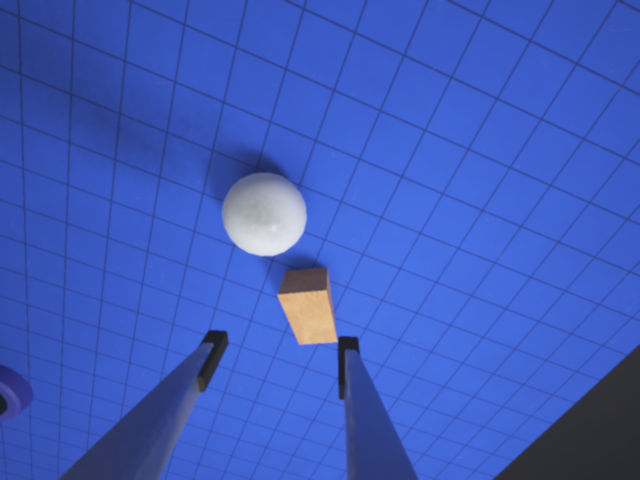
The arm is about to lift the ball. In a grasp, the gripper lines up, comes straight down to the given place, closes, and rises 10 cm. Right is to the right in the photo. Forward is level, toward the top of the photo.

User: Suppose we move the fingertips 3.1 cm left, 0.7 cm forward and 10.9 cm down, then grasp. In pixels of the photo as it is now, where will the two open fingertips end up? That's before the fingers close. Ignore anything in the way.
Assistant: (237, 246) and (302, 248)

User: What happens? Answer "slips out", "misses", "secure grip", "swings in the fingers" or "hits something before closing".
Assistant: slips out
